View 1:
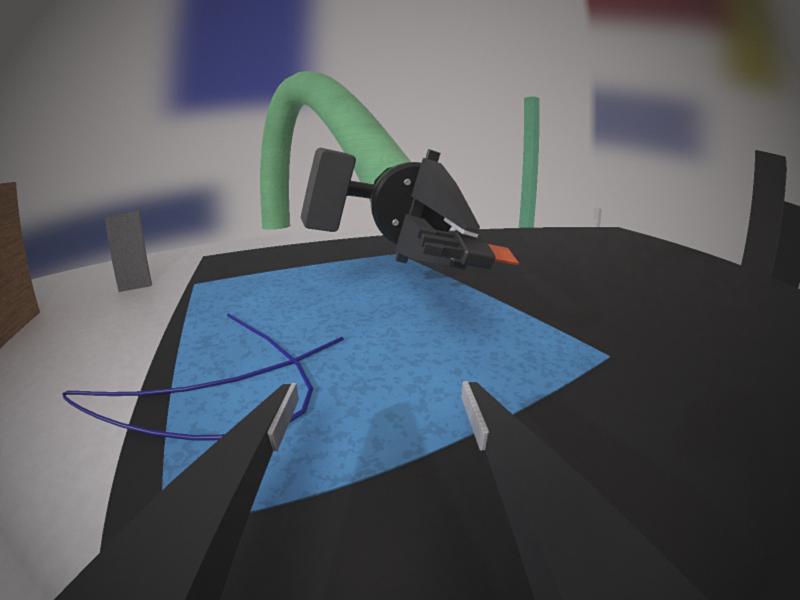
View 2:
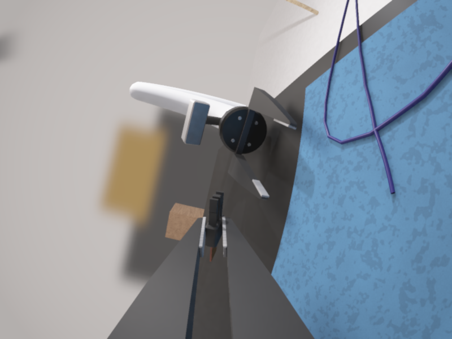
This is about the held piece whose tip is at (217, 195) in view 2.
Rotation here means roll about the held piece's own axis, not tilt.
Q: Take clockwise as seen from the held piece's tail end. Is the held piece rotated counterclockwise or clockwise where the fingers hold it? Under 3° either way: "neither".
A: Counterclockwise
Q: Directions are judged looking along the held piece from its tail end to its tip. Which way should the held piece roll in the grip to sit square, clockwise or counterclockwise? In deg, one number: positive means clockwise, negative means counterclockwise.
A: 14.1
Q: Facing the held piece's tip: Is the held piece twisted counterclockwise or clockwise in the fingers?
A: Clockwise
